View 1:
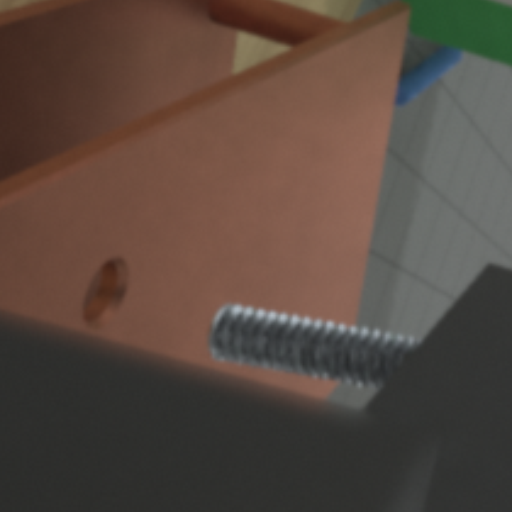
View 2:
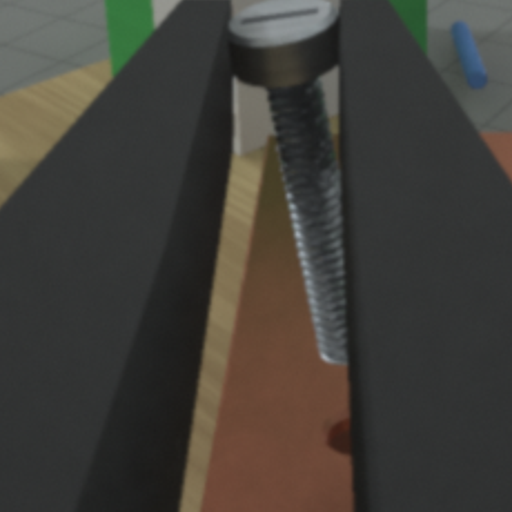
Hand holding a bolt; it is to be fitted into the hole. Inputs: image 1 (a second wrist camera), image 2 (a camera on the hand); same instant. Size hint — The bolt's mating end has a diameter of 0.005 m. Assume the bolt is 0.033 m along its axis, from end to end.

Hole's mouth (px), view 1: (106, 293)
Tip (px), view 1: (221, 331)
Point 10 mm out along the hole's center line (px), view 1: (223, 328)
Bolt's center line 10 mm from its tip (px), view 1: (339, 352)
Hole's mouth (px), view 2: (355, 431)
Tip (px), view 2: (346, 349)
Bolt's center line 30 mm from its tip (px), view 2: (287, 53)
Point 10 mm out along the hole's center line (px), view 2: (352, 344)
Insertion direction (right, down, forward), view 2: [0.03, 0.94, 0.33]
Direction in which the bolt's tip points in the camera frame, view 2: [0.17, 0.93, 0.33]
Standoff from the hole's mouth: 10.5 mm
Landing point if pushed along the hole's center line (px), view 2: (348, 442)
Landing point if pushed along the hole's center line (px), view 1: (96, 293)
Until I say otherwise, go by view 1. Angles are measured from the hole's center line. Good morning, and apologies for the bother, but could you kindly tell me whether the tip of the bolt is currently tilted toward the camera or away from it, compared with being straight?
Away
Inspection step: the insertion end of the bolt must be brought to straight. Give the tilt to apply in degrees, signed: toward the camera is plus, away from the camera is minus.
5°
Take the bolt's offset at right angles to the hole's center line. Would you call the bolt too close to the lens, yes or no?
Yes
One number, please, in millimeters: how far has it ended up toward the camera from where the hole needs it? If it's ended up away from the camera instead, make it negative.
+1.5 mm
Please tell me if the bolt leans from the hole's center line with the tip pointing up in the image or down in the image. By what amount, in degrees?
Down, 6°
